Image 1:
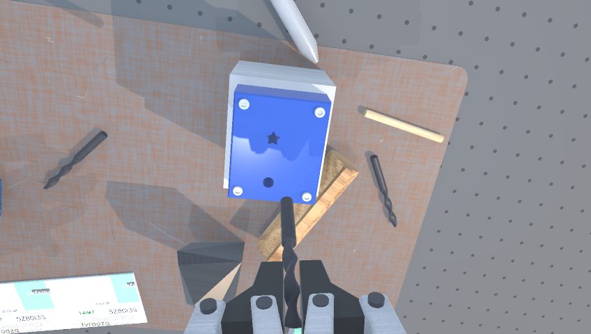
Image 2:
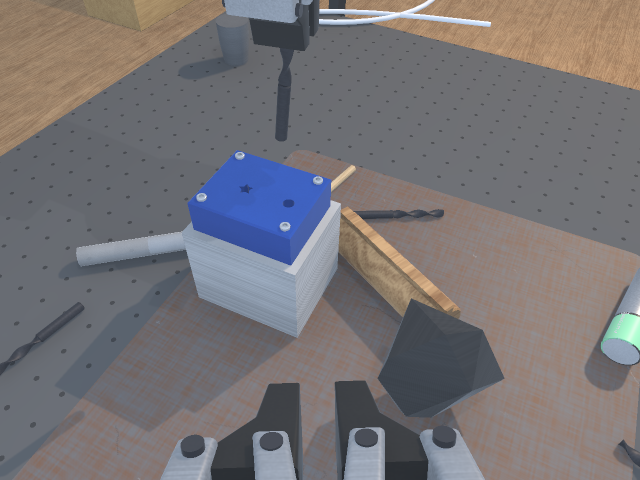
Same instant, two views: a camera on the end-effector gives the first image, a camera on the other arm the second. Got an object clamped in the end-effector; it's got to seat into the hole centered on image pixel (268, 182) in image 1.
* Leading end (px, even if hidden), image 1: (286,201)
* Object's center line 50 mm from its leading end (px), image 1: (291,283)
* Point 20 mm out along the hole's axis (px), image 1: (267,199)
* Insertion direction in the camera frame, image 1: [-0.05, -0.39, 0.92]
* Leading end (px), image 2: (281,138)
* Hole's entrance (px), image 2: (288,203)
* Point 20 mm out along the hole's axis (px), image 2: (287,173)
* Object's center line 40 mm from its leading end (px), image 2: (285,63)
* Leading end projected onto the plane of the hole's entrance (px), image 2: (283,189)
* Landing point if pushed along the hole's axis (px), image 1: (284,172)

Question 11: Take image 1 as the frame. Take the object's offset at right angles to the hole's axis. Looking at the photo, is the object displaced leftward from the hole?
No

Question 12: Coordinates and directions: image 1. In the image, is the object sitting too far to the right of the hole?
Yes

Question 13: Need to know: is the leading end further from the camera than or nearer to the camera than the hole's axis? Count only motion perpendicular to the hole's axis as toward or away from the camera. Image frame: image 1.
Nearer

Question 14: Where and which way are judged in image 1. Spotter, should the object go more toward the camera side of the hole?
No

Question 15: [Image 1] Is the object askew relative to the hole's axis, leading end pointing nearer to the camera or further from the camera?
Nearer

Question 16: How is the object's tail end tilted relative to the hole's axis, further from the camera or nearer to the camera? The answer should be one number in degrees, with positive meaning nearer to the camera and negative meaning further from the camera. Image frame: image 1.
-6
